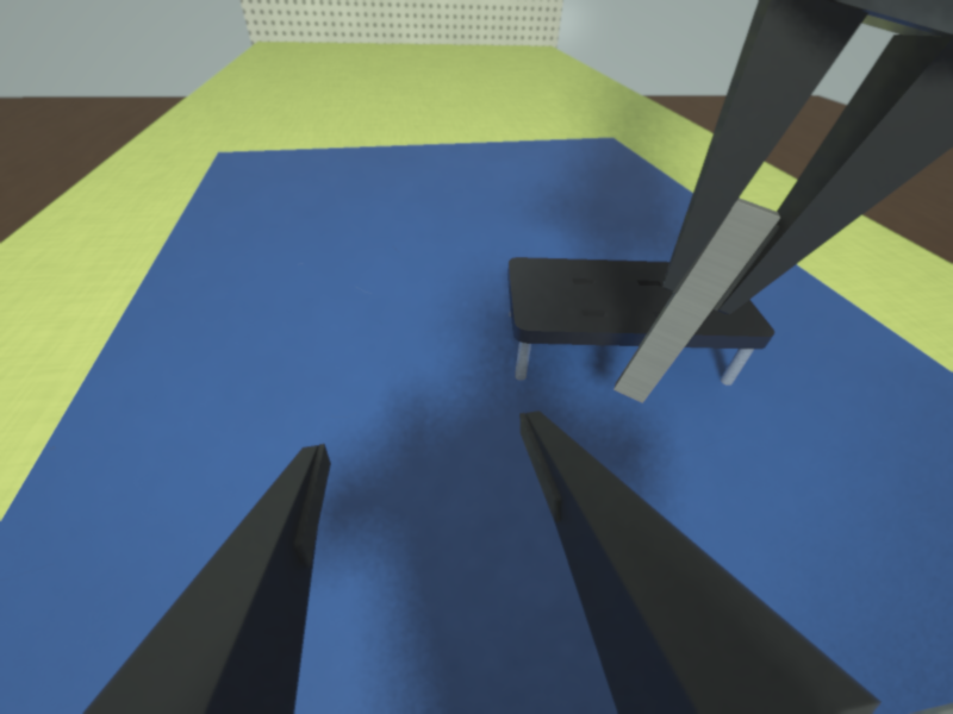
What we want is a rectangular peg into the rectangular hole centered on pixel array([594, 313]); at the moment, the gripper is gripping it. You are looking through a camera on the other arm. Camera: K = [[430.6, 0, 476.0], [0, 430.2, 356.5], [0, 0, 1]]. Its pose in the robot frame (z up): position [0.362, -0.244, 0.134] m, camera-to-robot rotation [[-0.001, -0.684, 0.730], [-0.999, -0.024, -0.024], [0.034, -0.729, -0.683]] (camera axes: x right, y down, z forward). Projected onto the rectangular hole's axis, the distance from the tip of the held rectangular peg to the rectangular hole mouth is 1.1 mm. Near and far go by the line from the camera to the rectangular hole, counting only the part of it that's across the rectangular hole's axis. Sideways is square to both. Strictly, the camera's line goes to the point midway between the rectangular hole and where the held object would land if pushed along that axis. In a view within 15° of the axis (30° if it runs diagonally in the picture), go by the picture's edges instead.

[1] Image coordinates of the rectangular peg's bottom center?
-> (628, 392)
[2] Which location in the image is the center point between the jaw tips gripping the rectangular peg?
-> (694, 297)
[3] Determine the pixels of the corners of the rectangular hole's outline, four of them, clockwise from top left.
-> (581, 309), (605, 310), (608, 316), (583, 315)
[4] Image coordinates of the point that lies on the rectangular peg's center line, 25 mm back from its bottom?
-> (668, 335)
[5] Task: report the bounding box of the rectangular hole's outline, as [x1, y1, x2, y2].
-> [581, 309, 608, 316]
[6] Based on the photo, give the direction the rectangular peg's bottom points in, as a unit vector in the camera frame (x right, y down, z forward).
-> [-0.22, 0.71, 0.67]
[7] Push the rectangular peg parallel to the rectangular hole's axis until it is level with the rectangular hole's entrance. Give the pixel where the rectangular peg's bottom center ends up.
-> (627, 395)
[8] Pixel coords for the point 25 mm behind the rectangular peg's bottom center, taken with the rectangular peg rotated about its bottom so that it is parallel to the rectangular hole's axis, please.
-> (652, 334)
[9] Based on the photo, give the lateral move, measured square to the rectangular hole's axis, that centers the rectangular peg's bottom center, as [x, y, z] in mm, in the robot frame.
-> [44.1, 2.0, 0.0]
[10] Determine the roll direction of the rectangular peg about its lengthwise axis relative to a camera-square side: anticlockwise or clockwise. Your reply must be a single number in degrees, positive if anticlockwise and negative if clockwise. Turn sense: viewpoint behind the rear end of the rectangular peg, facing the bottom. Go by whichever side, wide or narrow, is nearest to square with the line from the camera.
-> 13
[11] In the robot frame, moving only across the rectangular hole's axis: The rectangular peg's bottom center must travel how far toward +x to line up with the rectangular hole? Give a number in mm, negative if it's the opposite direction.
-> 44.1
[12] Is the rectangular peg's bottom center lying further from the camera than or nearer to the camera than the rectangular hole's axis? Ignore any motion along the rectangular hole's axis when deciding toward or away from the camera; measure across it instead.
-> nearer
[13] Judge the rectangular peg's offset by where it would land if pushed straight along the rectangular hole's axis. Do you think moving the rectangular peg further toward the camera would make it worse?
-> Yes
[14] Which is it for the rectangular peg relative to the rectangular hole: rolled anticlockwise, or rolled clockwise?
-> clockwise
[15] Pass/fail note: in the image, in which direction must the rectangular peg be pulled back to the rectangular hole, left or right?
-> Left
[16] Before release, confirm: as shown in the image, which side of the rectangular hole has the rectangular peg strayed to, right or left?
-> Right
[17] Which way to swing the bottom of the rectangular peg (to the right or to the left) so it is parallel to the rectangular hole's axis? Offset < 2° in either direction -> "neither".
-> right
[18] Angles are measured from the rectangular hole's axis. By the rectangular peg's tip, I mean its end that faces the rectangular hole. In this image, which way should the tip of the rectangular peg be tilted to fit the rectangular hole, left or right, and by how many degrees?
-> Right, 10 degrees
